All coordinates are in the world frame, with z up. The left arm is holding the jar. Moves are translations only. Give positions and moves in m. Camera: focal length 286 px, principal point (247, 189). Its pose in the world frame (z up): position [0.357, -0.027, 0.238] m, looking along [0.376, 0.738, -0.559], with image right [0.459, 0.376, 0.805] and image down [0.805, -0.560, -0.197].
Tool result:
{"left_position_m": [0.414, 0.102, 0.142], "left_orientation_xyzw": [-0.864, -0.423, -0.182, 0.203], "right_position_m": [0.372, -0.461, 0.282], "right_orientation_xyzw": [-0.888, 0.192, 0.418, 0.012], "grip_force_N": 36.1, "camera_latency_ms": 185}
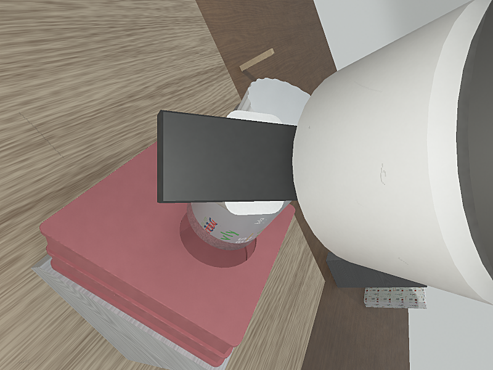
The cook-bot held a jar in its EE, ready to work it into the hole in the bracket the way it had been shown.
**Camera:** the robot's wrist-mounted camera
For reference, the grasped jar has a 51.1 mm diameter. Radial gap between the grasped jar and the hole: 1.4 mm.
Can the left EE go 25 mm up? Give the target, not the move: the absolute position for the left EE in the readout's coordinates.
[0.414, 0.102, 0.167]
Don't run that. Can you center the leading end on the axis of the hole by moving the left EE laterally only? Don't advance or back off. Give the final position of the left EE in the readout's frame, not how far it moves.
[0.416, 0.097, 0.144]
